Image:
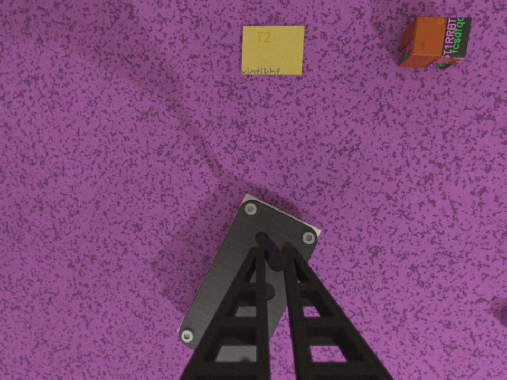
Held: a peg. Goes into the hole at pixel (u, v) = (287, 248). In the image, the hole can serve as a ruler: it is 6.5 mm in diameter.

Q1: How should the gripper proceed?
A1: Swing the peg's tail end 7° left and 3° up in the image, pivoting on its tip. Shift the peg 13 mm right and 6 mm down in the image. Then slide it straight in.
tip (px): (261, 237)
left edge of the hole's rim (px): (281, 248)
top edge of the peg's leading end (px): (261, 231)
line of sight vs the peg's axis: 10°
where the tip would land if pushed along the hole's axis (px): (262, 235)
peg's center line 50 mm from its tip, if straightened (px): (258, 252)
